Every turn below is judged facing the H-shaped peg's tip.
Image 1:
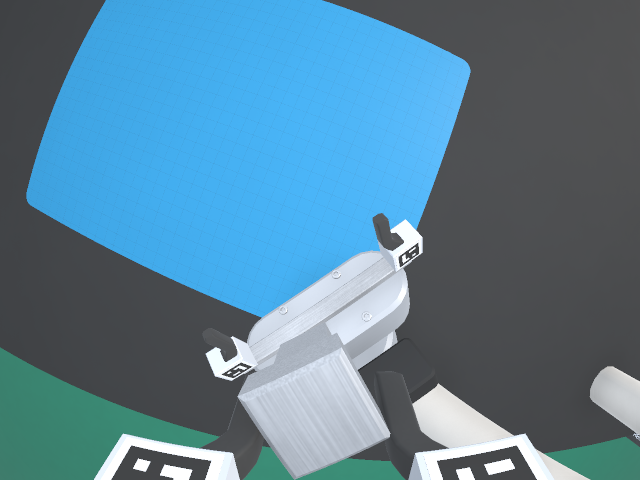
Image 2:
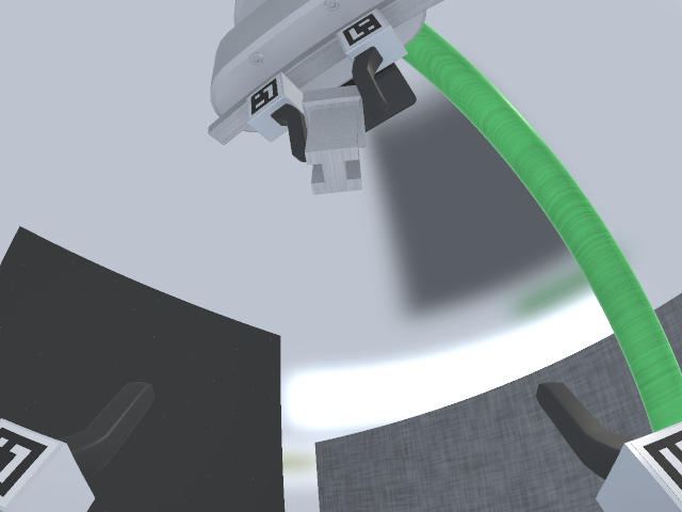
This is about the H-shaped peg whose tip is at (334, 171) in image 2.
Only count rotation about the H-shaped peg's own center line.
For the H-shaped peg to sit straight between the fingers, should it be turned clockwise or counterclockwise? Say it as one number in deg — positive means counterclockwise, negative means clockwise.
27.7
